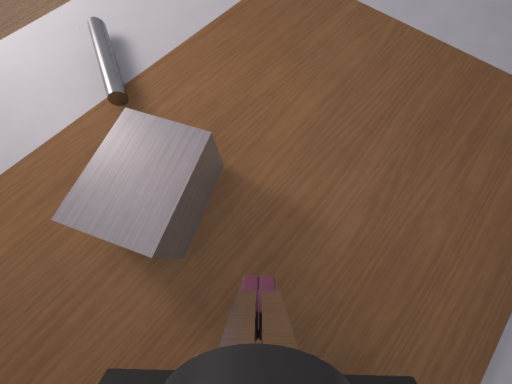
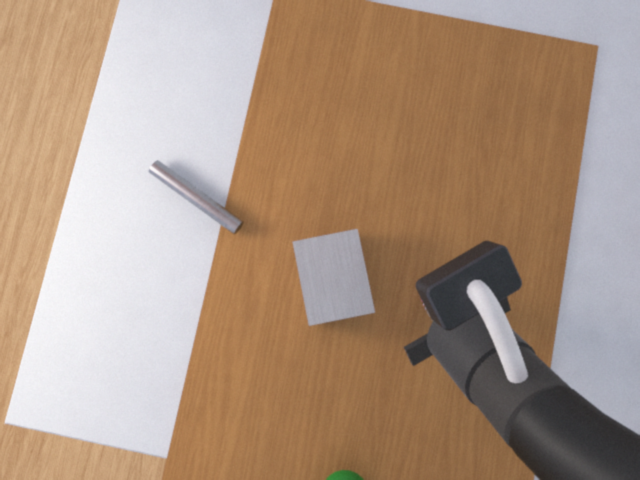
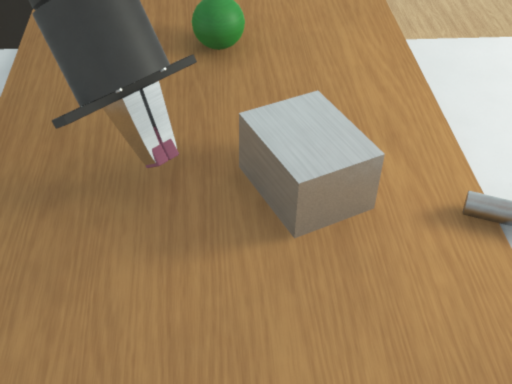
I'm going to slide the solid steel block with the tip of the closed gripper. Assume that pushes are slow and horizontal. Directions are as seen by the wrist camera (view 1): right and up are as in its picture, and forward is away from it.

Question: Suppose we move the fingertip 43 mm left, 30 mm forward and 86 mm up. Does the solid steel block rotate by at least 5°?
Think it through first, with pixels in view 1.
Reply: The push goes from [258, 288] to [198, 150].
In view 1, it goes mostly up.
The center of mass is at [155, 186].
The push's line passes right of the center of mass.
Pushing up, right of the center of mass, turns it counterclockwise.
Answer: Yes
